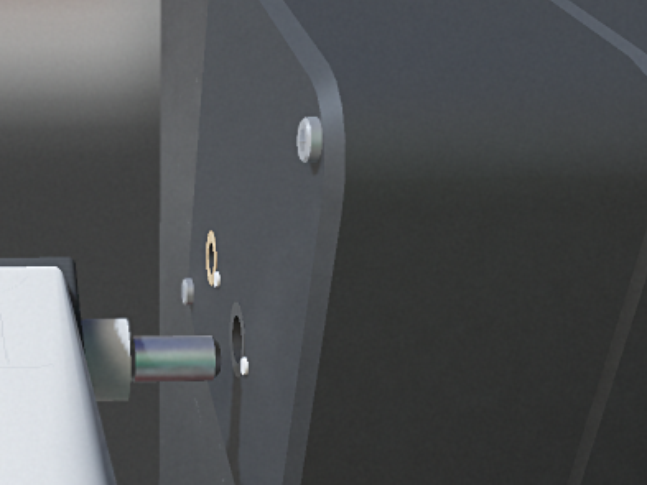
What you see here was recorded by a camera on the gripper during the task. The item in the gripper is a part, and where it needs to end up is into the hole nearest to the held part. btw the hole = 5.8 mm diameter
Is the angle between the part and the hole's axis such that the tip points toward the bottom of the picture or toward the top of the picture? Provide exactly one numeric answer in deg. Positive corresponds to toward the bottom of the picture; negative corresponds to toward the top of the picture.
0

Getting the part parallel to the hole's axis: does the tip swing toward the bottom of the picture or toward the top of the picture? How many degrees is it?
0°

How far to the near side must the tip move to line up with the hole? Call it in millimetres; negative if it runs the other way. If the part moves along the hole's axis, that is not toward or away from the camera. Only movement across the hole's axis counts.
-0.4

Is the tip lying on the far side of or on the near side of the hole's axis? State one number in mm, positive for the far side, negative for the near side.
-0.4
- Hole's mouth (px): [237, 339]
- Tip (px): [218, 357]
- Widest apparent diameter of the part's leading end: 32 px
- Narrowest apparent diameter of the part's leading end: 6 px
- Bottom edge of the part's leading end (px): [218, 373]
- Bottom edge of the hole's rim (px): [238, 363]
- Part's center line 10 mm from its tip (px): [134, 359]
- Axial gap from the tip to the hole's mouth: 2.4 mm
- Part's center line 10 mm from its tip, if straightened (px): [134, 359]
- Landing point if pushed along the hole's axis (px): [238, 357]
